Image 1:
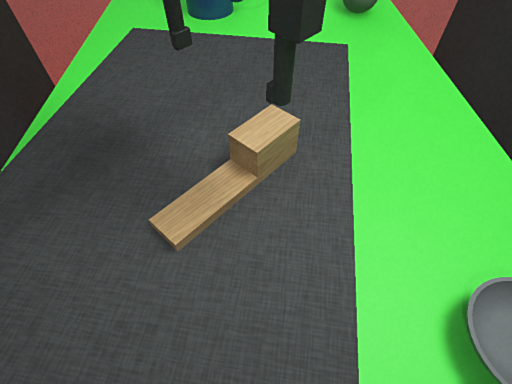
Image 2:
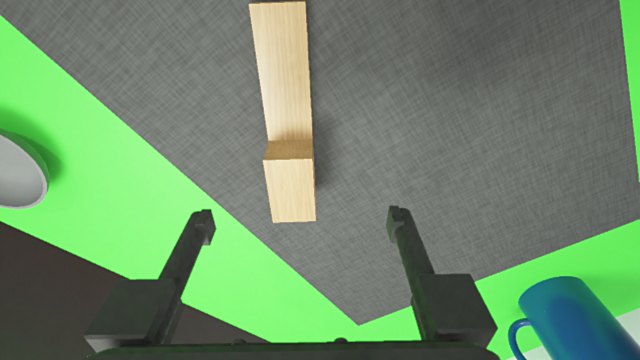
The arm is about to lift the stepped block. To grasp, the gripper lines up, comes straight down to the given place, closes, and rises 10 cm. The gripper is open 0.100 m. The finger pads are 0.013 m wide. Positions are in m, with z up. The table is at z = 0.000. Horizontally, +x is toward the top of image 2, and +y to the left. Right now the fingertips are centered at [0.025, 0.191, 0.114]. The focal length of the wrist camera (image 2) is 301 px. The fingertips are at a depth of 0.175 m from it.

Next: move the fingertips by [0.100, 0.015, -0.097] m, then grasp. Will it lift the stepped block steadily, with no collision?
No

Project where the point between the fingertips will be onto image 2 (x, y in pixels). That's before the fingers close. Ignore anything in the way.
[278, 3]

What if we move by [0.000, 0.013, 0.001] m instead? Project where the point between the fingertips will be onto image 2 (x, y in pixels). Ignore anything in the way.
[277, 218]

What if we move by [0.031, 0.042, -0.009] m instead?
[223, 163]
